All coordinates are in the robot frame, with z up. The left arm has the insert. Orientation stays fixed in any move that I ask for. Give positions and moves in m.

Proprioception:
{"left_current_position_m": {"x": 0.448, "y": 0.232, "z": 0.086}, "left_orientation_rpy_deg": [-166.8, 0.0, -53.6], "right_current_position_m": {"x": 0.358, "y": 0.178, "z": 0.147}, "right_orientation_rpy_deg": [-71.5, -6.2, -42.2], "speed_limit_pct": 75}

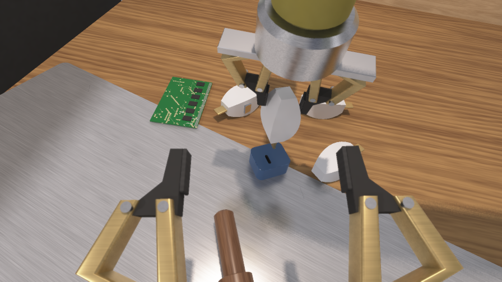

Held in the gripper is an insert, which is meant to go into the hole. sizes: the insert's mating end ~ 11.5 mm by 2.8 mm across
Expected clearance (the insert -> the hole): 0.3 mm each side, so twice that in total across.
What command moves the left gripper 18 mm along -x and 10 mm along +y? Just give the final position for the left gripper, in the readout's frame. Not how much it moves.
{"x": 0.430, "y": 0.242, "z": 0.086}
